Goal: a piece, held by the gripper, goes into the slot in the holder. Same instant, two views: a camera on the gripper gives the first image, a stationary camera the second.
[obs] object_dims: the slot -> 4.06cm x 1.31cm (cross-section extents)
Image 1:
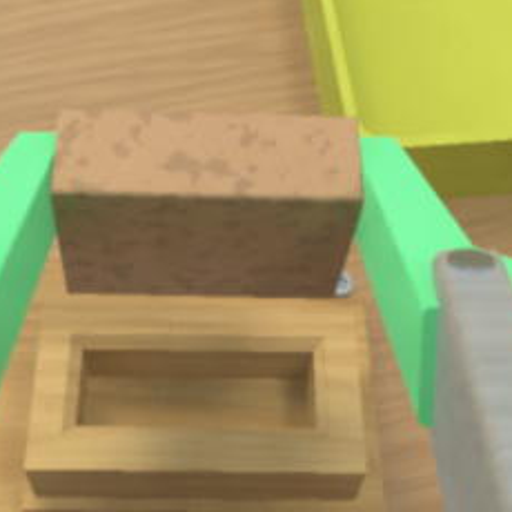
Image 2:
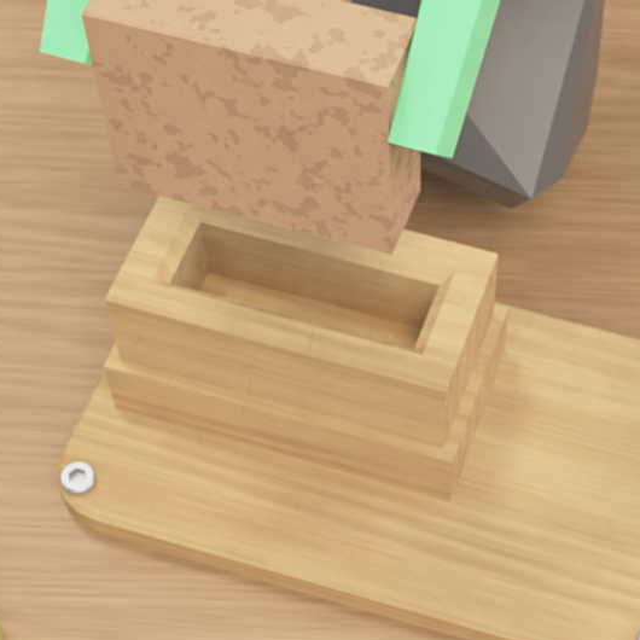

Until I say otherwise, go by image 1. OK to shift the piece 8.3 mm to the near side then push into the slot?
Yes. It's already straight, so go ahead.
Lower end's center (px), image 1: (201, 258)
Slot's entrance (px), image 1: (197, 383)
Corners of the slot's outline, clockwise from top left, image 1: (81, 344), (314, 347), (318, 425), (74, 422)
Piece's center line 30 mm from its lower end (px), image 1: (208, 161)
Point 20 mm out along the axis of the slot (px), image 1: (198, 337)
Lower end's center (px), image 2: (270, 189)
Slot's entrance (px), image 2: (304, 276)
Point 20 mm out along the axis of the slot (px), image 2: (296, 194)
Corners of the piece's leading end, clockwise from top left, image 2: (154, 125), (420, 191), (392, 256), (120, 187)
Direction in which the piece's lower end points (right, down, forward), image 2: [-0.03, 0.55, 0.83]
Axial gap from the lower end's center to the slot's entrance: 30.3 mm
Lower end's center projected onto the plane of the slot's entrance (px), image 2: (284, 317)
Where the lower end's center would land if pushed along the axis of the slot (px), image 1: (199, 335)
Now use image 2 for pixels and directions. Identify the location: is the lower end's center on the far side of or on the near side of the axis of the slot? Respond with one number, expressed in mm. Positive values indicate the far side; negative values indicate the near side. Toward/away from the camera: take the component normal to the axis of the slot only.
-7.5
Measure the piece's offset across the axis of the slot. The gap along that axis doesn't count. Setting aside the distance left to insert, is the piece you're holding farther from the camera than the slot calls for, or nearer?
Nearer
